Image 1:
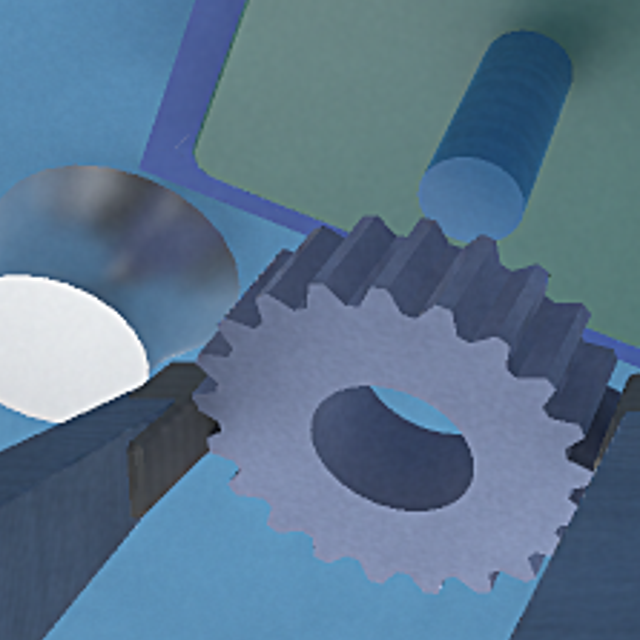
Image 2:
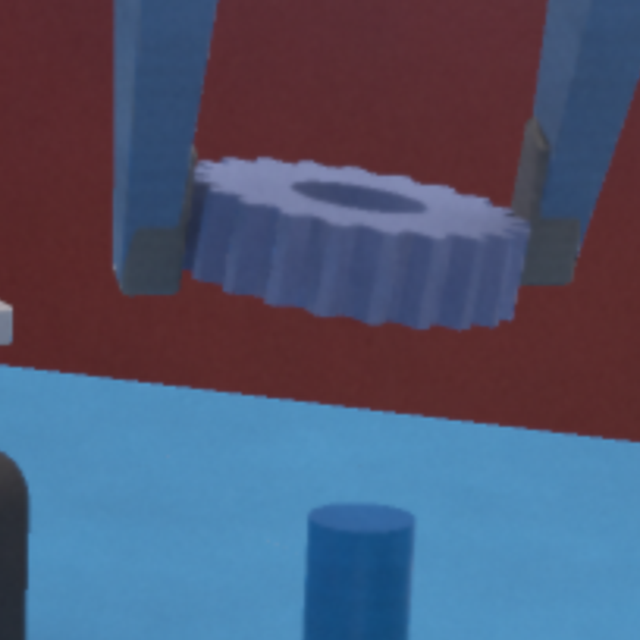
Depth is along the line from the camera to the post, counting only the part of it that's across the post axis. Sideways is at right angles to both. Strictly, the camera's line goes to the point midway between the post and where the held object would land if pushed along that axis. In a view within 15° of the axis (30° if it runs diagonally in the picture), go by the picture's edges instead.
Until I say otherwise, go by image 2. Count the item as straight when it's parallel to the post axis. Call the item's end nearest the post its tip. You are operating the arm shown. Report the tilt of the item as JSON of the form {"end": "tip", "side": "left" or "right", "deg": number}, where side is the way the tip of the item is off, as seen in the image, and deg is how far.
{"end": "tip", "side": "left", "deg": 7.6}
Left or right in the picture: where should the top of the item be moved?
Left
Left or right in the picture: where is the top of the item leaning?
Right
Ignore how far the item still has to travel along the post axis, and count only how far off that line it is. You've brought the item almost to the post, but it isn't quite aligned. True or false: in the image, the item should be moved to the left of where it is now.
False
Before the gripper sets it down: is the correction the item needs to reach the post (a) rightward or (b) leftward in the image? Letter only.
a
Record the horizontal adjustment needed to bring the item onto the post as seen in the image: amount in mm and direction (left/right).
3.7 mm right
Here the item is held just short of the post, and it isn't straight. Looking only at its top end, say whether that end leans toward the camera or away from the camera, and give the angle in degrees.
Away from the camera, 1.8°
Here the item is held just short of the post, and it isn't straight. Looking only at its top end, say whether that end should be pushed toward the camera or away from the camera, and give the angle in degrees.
Toward the camera, 1.8°
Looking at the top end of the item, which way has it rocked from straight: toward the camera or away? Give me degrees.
Away from the camera, 1.8°
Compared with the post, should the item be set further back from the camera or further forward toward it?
Further forward
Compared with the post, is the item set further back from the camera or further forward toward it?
Further back
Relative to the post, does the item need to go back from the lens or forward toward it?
Forward toward the lens, 1.1 mm.
